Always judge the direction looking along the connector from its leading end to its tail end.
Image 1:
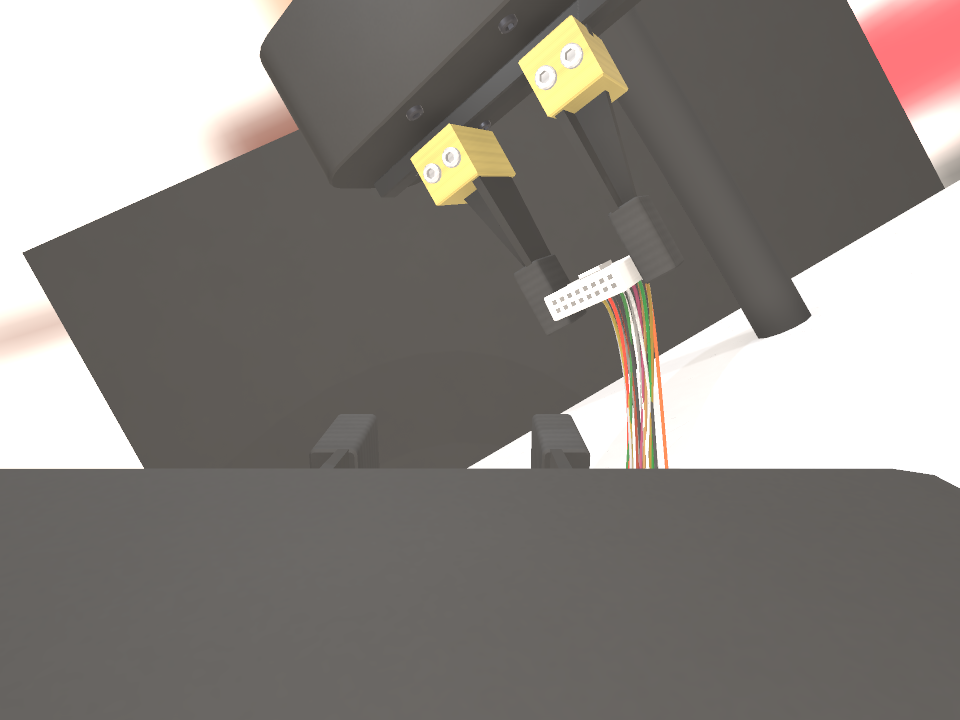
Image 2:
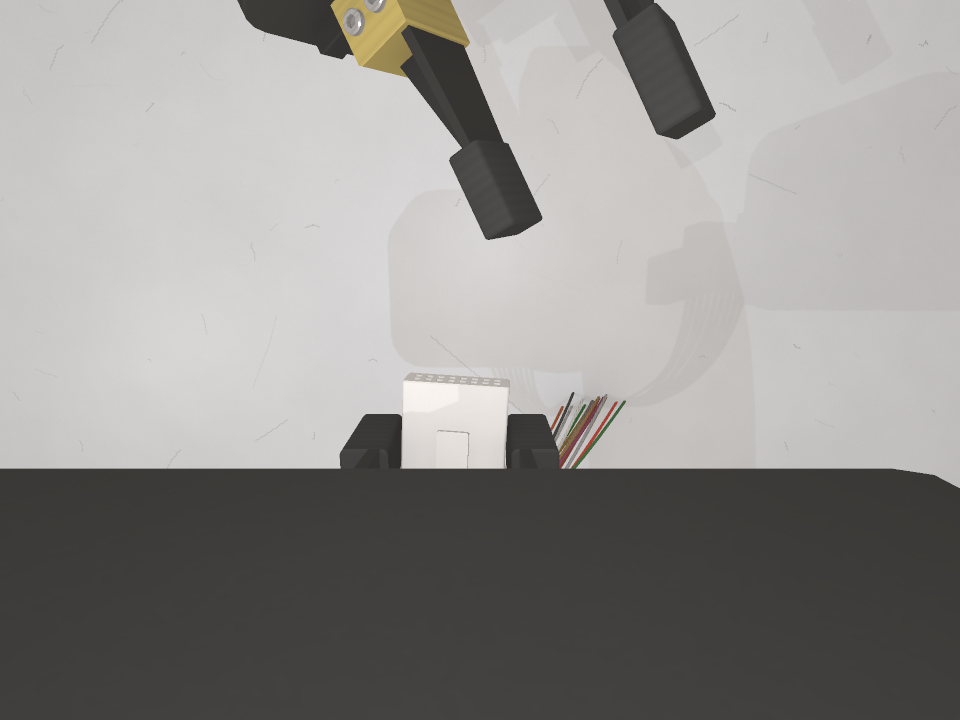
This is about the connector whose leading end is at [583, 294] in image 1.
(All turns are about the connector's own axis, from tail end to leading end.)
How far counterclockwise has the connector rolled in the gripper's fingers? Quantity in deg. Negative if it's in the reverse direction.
-4
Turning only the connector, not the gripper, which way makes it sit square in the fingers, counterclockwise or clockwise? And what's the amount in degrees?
Counterclockwise, 4°
